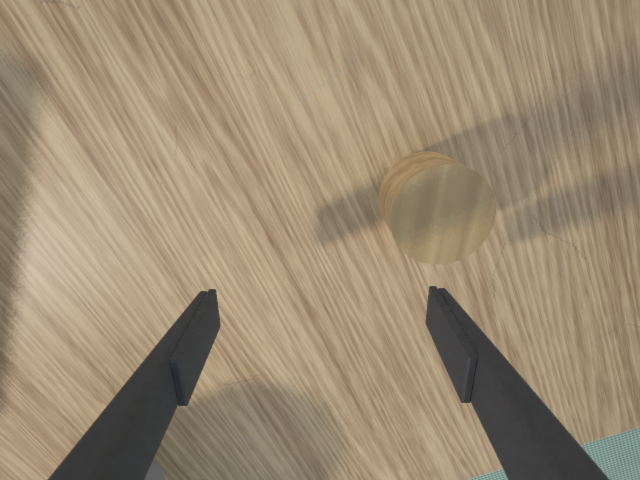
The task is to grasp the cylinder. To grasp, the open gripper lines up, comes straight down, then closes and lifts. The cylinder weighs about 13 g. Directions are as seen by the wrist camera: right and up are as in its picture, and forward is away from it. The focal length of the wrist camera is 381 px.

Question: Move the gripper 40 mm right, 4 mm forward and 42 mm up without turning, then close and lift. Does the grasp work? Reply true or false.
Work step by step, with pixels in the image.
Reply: Open fingertips: (339, 179) and (541, 176)
Their height above the table: 14 mm
Way in: clear.
The fingers overlap it by 12 mm from their tips.
Width at the pads: 32 mm
Once gripped, the pads press on it about 10° from head-on.
Weight: about 13 g
Center of mass: (431, 205), 10 mm horizontally from the middle of where it's gripped
The pads can hold that.
Answer: true

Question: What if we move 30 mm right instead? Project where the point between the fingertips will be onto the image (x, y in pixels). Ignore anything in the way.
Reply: (415, 306)
